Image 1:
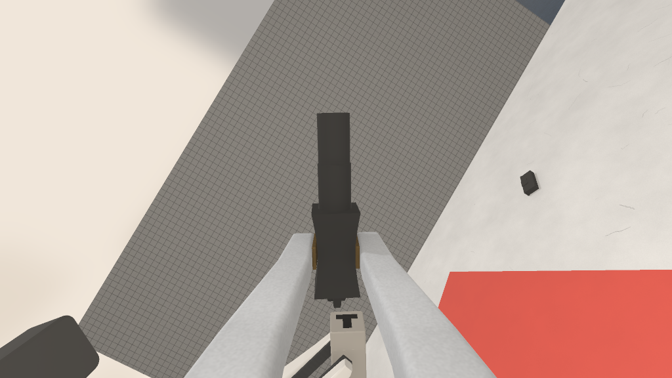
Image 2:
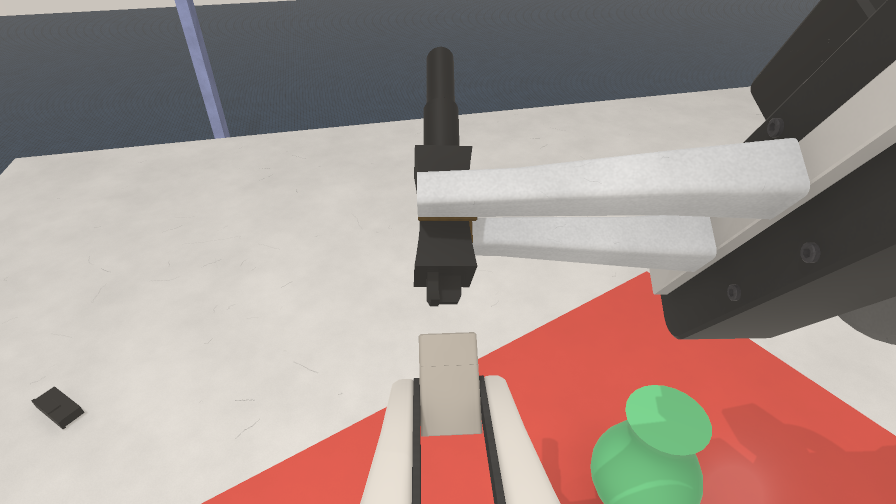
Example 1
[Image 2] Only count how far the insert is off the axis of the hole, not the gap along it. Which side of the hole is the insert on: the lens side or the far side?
the lens side
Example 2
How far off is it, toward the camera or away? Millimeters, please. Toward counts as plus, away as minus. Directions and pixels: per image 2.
+4.1 mm
